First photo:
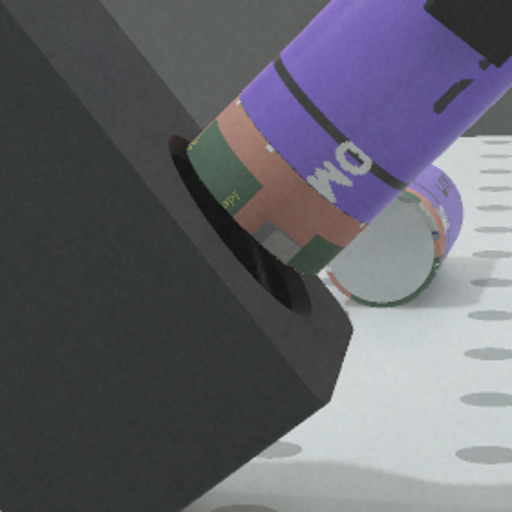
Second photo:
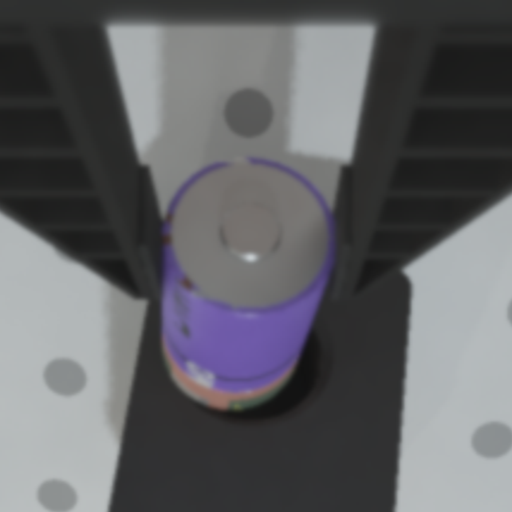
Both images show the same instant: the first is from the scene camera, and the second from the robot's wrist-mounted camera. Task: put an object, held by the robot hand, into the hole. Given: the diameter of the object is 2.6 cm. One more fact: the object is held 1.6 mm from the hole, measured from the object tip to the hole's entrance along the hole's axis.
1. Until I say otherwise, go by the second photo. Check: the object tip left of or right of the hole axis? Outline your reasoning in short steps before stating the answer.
Tip at (230, 344), hole at (251, 349)
Gap along the axis ≈ 1.6 mm
Pushed straight in, it lands at (229, 348)
Its miss has a component of 21.8 px left
Scale that way ≈ 5.17 px/mm
Offset = 21.8 / 5.17 = 4.2 mm
Final answer: Left

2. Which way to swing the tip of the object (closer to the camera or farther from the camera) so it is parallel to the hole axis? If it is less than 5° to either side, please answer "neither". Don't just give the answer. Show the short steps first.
Tip at (230, 344)
50 mm back along its center line: (250, 233)
If it were straight, that would be at (250, 198)
The difference has a component of 34.0 px closer to the camera
At about 5.64 px/mm, that's 34.0 / 5.64 = 6.0 mm
Its tail end leans asin(6.0 / 50) = 7° that way, so its tip points farther from the camera
Final answer: Closer
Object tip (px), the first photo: (251, 211)
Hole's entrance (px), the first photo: (240, 224)
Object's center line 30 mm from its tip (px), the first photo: (401, 63)
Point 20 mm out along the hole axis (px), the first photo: (352, 138)
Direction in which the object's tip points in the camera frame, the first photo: [-0.67, 0.69, 0.26]
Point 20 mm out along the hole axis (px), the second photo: (260, 300)
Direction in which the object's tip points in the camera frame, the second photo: [-0.09, 0.29, 0.95]
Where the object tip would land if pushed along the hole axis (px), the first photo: (242, 217)

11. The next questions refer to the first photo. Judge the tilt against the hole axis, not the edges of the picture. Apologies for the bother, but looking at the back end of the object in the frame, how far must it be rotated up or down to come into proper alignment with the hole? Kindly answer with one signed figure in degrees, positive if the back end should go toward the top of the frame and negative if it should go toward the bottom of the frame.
-7°

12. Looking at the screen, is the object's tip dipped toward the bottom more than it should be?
Yes
